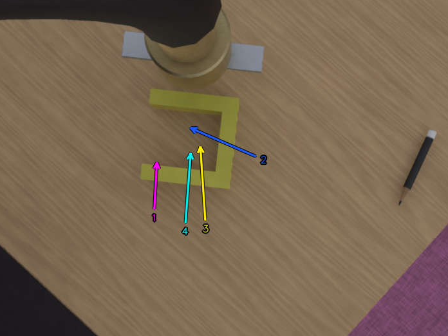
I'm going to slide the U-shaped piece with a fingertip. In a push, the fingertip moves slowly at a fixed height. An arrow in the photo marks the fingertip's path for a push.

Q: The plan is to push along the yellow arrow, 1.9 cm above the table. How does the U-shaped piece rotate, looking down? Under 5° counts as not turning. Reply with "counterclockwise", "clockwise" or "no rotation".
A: no rotation
